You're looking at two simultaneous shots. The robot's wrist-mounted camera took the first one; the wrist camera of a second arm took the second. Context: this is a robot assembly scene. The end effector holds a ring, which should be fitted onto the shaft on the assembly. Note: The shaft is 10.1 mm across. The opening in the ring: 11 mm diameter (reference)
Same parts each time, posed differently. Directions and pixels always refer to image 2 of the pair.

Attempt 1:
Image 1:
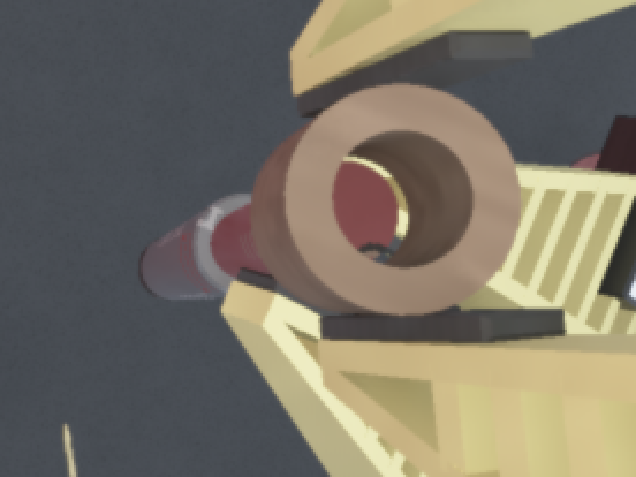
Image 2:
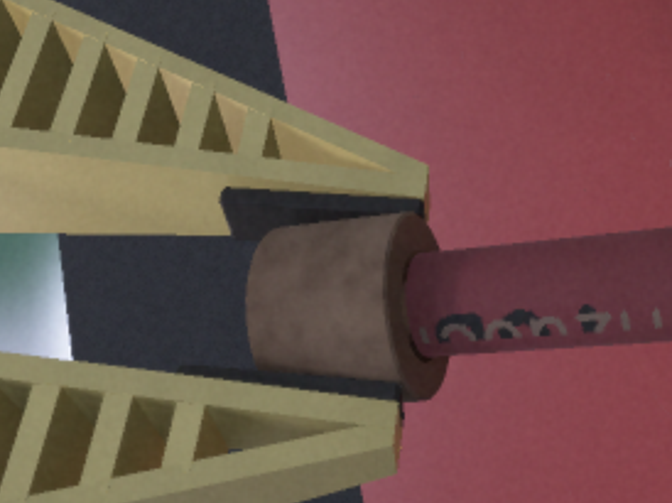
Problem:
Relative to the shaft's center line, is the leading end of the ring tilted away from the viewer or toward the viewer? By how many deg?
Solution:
0°

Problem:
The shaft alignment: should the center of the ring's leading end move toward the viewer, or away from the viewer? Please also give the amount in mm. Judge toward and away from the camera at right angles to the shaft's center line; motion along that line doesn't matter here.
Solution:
0.4 mm away

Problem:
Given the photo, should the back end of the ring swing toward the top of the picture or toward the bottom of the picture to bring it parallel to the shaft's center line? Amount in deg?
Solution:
0°

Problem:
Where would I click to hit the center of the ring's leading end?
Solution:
(422, 306)

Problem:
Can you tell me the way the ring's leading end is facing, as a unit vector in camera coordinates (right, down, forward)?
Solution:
[0.92, -0.08, -0.38]

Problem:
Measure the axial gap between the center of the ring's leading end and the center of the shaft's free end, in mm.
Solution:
0.1

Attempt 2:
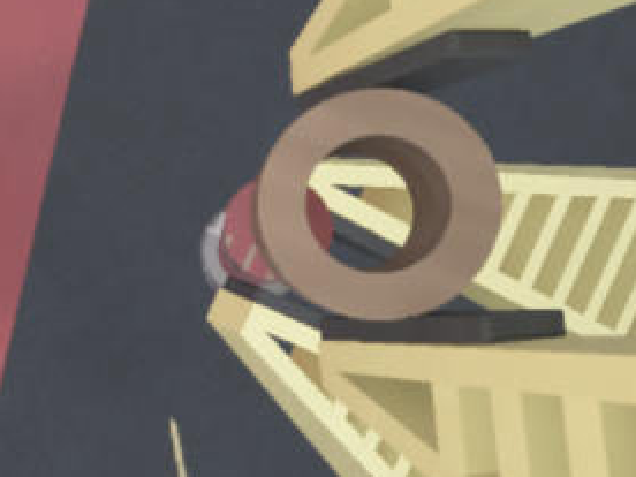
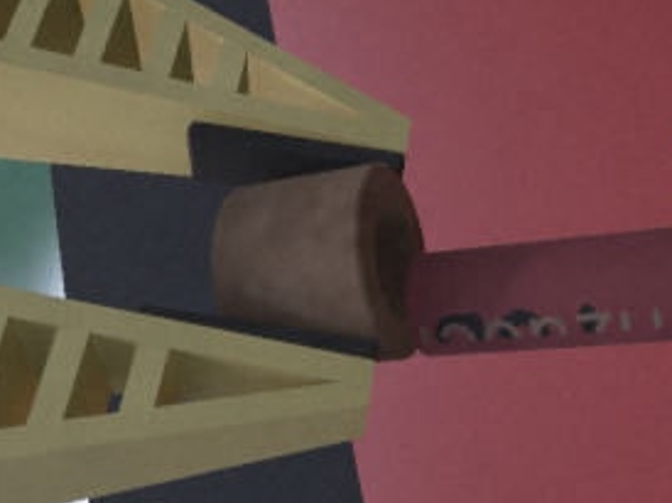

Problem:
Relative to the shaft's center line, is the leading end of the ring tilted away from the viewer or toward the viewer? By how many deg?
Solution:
1° away

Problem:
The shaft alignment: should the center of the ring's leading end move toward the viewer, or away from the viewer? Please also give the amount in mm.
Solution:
5.1 mm away

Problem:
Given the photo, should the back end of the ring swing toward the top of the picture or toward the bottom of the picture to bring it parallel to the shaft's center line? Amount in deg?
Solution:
2° up

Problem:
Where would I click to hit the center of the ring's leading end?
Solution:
(397, 260)

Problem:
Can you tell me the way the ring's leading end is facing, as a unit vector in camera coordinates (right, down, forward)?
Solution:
[0.93, -0.11, -0.36]

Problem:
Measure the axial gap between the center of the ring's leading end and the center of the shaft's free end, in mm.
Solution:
0.5
